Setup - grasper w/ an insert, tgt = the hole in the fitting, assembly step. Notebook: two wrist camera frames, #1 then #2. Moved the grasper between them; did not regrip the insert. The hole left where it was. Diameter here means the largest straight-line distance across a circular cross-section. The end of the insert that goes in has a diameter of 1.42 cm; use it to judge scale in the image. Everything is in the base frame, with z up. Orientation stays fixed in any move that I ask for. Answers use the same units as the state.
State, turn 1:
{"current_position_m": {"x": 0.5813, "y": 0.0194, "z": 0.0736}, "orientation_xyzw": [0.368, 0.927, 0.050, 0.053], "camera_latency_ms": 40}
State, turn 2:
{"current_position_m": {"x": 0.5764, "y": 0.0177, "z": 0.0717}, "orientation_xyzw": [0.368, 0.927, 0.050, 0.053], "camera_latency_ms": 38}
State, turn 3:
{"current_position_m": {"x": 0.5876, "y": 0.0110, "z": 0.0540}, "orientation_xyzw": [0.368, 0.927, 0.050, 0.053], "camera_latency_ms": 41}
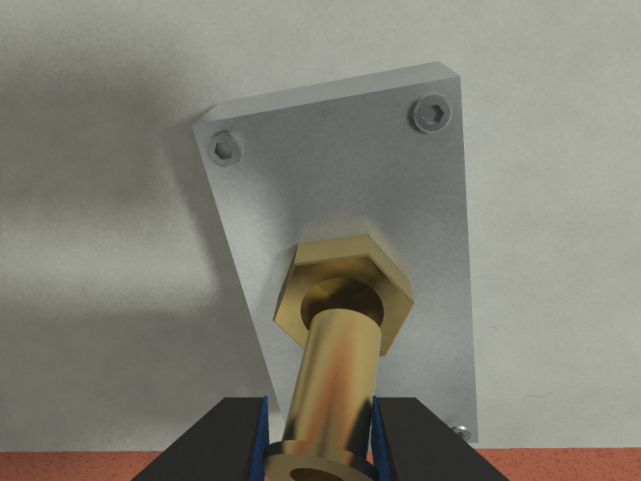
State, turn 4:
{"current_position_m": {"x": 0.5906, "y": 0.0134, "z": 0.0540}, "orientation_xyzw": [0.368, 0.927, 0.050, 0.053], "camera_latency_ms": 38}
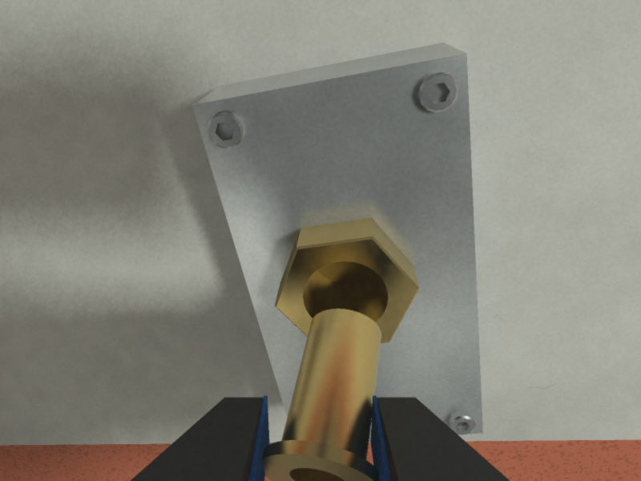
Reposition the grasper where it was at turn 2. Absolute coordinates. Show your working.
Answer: Now at {"x": 0.5906, "y": 0.0134, "z": 0.0540}
Move by {"x": -0.0142, "y": 0.0043, "z": 0.0177}
x: 0.5906 - 0.0142 = 0.5764
y: 0.0134 + 0.0043 = 0.0177
z: 0.0540 + 0.0177 = 0.0717
Answer: {"x": 0.5764, "y": 0.0177, "z": 0.0717}

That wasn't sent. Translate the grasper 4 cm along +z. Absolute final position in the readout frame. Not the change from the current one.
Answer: {"x": 0.5906, "y": 0.0134, "z": 0.0940}
